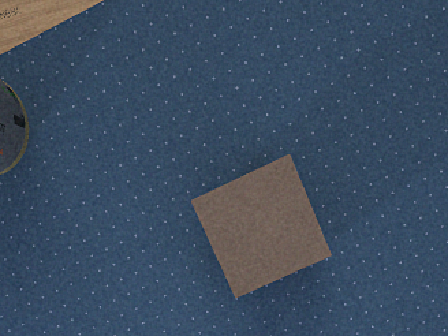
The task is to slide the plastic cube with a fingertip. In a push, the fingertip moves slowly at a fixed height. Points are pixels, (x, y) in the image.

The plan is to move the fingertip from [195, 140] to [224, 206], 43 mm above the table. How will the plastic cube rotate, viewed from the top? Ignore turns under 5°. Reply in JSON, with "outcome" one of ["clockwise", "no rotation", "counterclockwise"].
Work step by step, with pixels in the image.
In the image, it goes mostly down.
The center of mass is at [261, 229].
The push's line passes left of the center of mass.
Pushing down, left of the center of mass, turns it counterclockwise.
Answer: {"outcome": "counterclockwise"}
